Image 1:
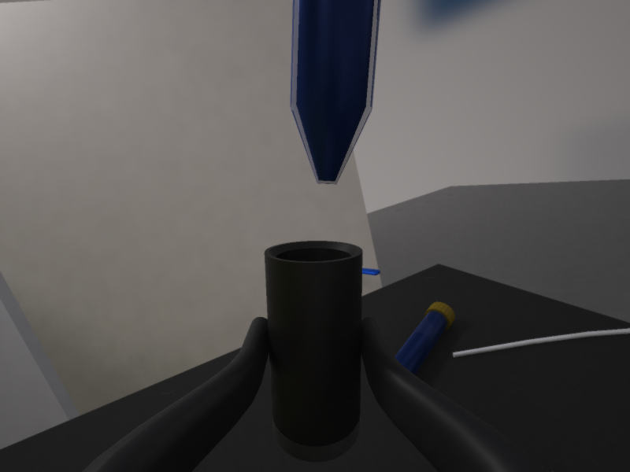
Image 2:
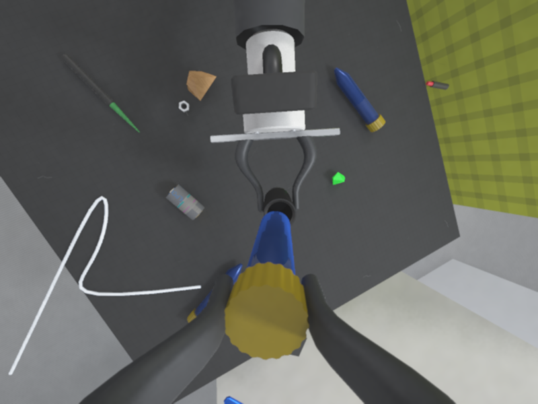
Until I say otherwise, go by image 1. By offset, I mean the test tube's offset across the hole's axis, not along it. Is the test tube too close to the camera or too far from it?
Too close
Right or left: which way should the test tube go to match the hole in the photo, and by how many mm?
Left, 4 mm
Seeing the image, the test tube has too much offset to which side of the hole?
The right
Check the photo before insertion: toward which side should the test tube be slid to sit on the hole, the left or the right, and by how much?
The left, 4 mm
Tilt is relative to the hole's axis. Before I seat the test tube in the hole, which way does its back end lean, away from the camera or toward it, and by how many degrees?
Toward the camera, by 2 degrees.
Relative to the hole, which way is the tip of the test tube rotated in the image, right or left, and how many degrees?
Left, 4 degrees
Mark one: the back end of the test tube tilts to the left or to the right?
right
